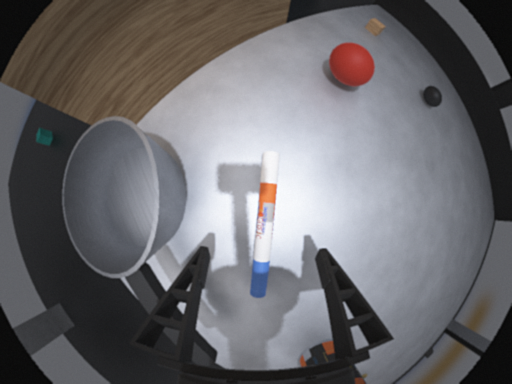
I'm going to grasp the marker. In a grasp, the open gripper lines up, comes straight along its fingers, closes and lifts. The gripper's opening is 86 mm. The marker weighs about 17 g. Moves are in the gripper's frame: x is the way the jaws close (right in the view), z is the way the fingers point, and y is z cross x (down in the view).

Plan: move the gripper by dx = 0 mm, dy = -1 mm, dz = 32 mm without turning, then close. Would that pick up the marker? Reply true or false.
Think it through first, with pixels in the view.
Open fingertips: (216, 223) and (308, 225)
Their height above the table: 11 mm
Way in: clear.
The fingers overlap it by 11 mm from their tips.
Width at the pads: 15 mm
Once gripped, the pads press on it about 5° from head-on.
Weight: about 17 g
Center of mass: (264, 229)
The pads can hold that.
Answer: true

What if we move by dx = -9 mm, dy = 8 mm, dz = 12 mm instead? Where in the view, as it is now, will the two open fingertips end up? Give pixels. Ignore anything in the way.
(203, 245) and (301, 247)

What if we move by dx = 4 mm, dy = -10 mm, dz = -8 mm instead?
(211, 252) and (328, 253)
